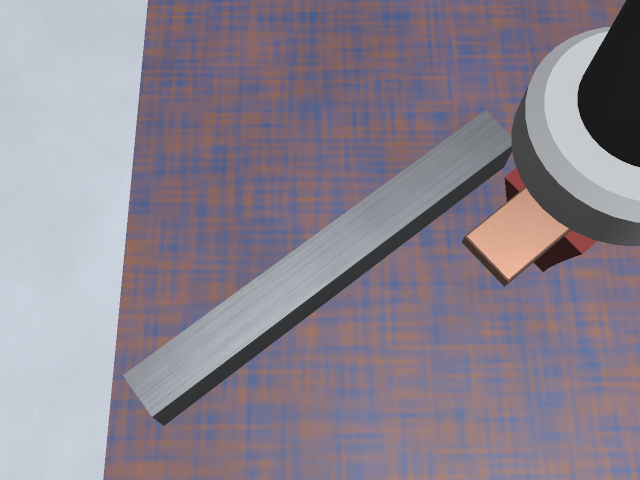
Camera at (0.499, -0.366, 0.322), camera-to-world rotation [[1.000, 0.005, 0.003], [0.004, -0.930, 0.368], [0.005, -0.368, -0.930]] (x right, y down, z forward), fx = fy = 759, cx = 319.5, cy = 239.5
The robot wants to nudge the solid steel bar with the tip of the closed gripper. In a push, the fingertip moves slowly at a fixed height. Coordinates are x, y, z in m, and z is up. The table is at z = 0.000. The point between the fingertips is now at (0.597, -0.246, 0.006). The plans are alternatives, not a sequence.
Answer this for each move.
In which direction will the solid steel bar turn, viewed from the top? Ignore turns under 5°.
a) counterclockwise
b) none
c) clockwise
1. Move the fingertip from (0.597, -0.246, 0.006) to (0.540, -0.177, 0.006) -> a
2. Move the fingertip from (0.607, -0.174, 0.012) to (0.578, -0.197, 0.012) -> b
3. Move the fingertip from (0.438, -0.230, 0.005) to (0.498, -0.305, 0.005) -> a
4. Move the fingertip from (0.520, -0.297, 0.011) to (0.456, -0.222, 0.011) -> c
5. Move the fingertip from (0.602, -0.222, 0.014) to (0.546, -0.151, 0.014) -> a
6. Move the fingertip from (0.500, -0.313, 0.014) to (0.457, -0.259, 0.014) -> c
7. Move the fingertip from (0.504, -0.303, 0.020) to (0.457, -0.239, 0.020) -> c
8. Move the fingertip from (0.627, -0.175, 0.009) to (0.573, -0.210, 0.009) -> b
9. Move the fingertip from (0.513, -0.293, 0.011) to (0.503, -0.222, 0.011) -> b
